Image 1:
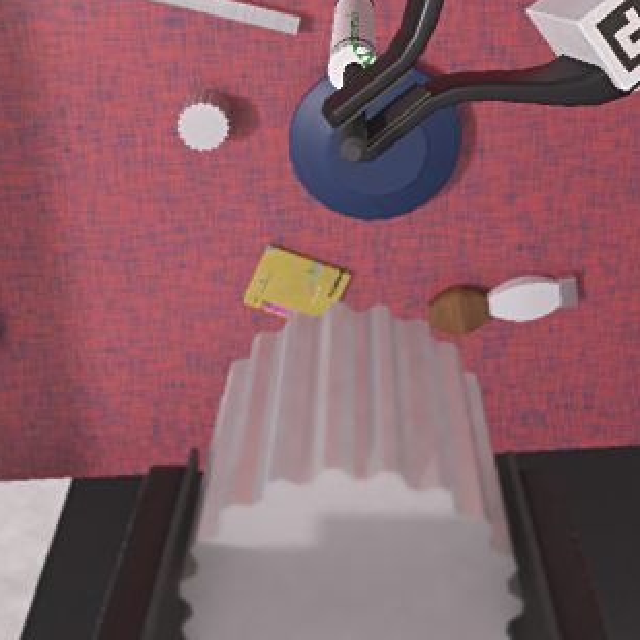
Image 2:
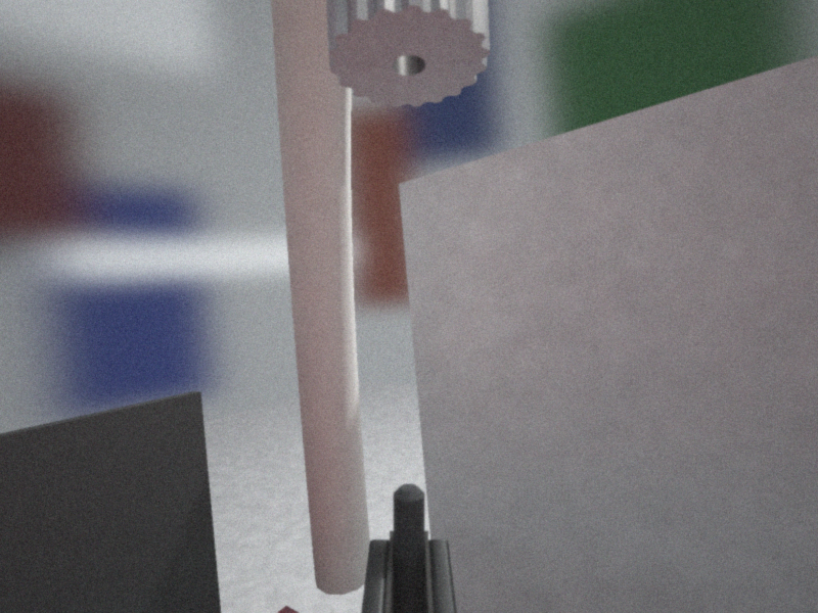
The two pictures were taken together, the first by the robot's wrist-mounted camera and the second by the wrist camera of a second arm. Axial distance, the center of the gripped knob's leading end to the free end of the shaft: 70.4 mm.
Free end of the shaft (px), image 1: (353, 153)
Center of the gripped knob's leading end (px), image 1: (351, 417)
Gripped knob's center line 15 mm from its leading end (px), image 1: (350, 547)
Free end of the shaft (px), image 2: (408, 487)
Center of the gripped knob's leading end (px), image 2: (409, 65)
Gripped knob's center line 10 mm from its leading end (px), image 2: (406, 7)
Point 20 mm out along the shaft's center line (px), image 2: (408, 367)
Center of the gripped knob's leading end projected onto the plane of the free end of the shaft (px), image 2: (409, 487)
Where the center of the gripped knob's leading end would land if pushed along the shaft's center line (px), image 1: (353, 153)

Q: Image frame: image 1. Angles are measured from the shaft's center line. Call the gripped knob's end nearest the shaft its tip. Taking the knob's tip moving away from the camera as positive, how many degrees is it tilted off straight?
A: -3°

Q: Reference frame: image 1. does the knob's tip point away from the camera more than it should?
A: no

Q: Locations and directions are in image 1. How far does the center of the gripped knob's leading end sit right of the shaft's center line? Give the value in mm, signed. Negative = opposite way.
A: 0.0
